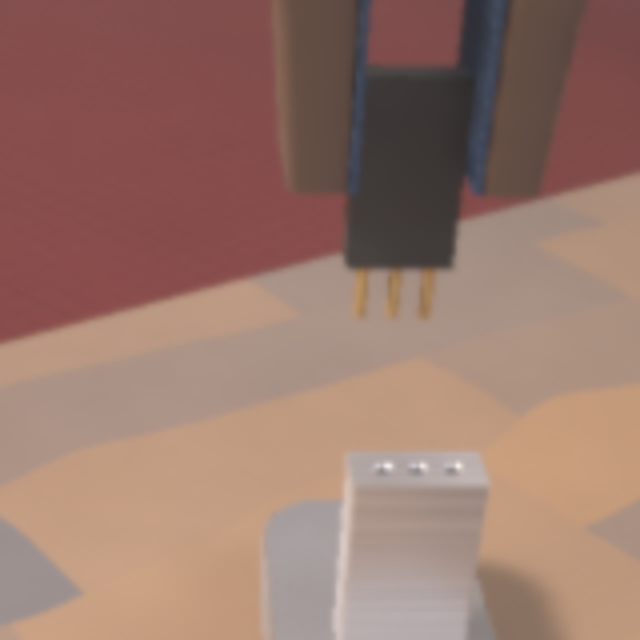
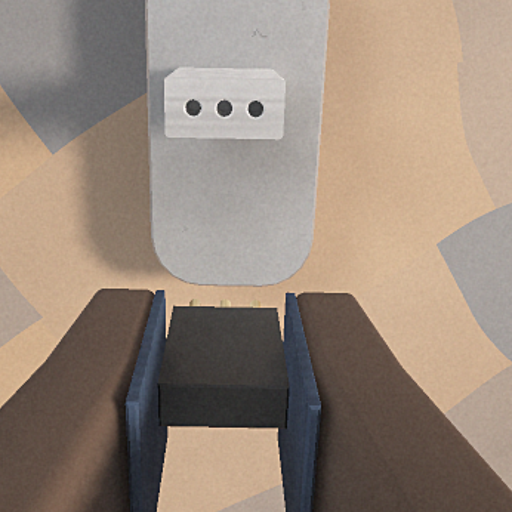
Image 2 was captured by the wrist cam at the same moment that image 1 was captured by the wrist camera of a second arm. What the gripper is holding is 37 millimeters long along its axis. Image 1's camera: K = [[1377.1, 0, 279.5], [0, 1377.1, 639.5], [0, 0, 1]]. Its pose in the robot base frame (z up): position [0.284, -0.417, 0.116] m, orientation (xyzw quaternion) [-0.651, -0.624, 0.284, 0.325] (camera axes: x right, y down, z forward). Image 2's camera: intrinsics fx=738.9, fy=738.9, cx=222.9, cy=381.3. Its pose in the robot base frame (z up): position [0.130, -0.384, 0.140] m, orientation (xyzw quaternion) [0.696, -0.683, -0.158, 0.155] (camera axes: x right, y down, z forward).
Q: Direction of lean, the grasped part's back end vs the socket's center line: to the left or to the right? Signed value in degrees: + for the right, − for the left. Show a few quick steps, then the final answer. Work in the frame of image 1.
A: Tip at [391, 316]
30 mm back along its center line: [410, 119]
If it were straight, that would be at [410, 120]
The difference has a component of 0.3 px to the left
At about 7.06 px/mm, that's 0.3 / 7.06 = 0.0 mm
Its back end leans asin(0.0 / 30) = 0° that way
So: 0
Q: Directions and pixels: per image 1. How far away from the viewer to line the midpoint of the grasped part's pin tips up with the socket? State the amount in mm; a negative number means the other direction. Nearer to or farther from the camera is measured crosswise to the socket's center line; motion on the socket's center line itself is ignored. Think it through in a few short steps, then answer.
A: Tip at [391, 316], socket at [417, 468]
Gap along the axis ≈ 8.8 mm
Pushed straight in, it lands at [387, 367]
Its miss has a component of 97.8 px away from the viewer
Scale that way ≈ 3.28 px/mm
Offset = 97.8 / 3.28 = 29.8 mm
So: -29.8
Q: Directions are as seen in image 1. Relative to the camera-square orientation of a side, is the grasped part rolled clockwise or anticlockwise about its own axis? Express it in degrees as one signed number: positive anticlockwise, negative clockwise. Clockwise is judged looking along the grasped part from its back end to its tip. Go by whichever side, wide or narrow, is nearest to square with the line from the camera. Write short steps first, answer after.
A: Across its tip, its midline runs from [353, 315] to [430, 316]
Square to the camera, that would run from [353, 313] to [430, 319]
So it's rolled about 9° anticlockwise
So: 9
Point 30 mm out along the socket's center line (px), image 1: [440, 269]
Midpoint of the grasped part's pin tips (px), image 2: [225, 304]
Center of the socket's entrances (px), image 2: [224, 108]
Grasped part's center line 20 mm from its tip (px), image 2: [224, 353]
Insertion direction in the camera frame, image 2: [0.01, -0.43, 0.90]
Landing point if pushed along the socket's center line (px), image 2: [225, 288]
